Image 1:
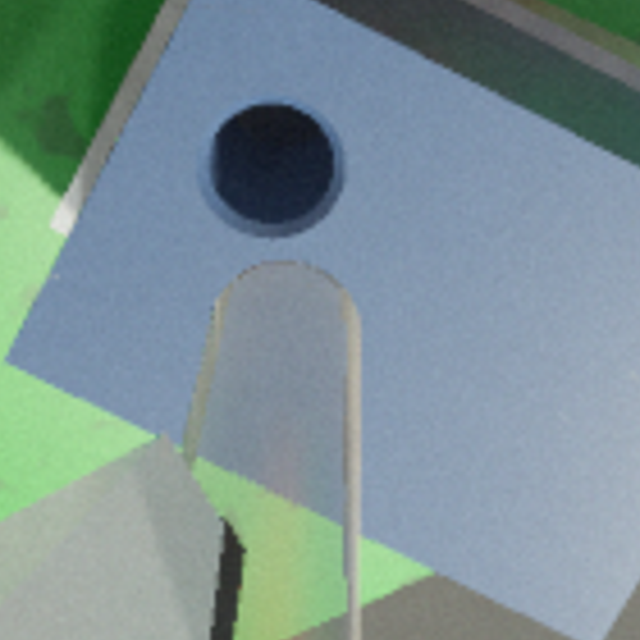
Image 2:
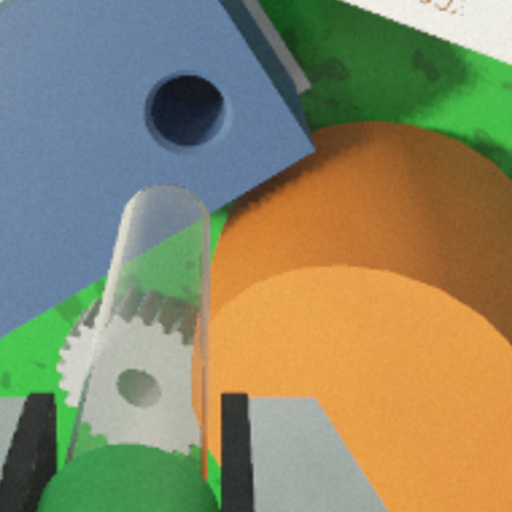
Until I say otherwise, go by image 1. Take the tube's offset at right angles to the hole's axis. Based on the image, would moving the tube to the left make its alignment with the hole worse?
No
